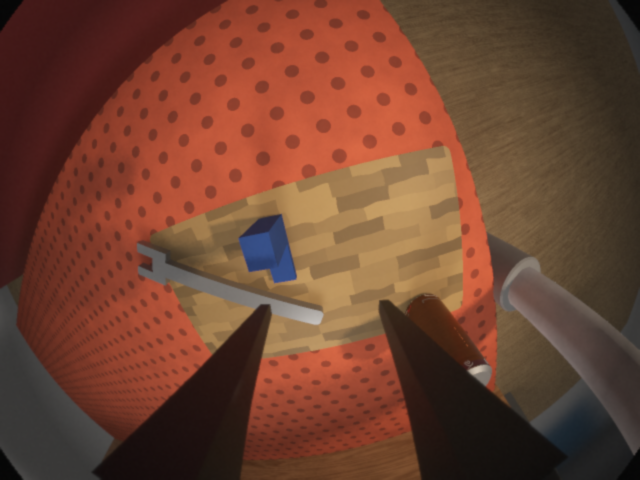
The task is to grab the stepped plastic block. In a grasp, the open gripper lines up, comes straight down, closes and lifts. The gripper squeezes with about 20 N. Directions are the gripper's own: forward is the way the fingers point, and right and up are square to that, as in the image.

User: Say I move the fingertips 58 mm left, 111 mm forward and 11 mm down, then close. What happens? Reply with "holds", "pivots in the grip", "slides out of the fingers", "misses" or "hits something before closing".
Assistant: holds

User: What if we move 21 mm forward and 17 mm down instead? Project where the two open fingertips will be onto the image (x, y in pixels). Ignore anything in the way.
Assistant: (280, 311) and (368, 308)

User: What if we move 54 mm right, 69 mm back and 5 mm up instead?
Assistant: (443, 431) and (562, 376)

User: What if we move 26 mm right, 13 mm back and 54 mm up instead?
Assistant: (321, 193) and (457, 193)

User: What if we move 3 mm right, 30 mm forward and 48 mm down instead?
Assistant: (292, 339) and (367, 336)
